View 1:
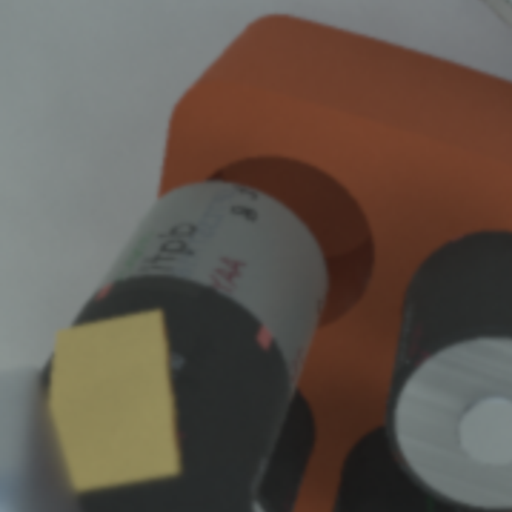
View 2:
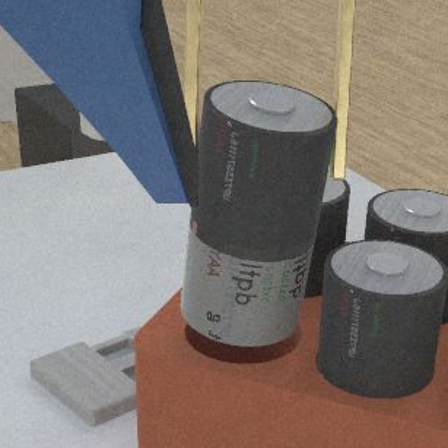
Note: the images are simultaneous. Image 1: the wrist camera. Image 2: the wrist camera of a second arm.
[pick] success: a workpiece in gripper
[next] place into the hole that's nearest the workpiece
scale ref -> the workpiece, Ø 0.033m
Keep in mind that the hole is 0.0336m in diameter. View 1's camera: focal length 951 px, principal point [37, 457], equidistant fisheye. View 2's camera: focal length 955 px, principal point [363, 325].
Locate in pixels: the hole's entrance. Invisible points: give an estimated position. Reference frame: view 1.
[277, 247]

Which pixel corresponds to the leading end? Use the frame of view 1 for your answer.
[229, 269]

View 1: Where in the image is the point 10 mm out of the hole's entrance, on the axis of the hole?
[265, 274]

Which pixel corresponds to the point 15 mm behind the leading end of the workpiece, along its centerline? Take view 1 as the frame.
[202, 323]

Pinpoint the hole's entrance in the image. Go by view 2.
[243, 331]

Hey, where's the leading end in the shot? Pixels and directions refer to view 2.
[240, 312]

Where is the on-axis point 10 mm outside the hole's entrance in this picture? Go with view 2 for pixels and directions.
[244, 301]

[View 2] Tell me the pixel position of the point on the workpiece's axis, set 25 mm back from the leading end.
[252, 234]

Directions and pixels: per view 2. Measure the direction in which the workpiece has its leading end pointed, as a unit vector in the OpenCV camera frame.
[-0.20, 0.82, 0.54]

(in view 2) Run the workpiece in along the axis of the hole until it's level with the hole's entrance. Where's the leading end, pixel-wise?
[239, 342]

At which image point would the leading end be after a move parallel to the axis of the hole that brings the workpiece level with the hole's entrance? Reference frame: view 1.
[242, 243]

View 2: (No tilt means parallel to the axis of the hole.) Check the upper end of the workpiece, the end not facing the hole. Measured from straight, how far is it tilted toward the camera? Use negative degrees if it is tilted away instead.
3°

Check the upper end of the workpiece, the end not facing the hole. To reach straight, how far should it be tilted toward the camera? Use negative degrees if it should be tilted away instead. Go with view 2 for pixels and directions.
-3°

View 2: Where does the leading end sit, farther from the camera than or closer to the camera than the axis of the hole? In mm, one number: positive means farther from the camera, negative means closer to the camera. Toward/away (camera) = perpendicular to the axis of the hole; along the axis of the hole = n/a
-6

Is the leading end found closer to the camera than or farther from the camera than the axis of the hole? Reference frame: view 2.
closer

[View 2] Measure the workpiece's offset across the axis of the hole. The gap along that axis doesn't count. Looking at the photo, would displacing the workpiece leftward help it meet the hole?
No

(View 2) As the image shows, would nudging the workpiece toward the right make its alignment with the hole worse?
No

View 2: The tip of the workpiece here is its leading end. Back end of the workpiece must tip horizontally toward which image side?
Left
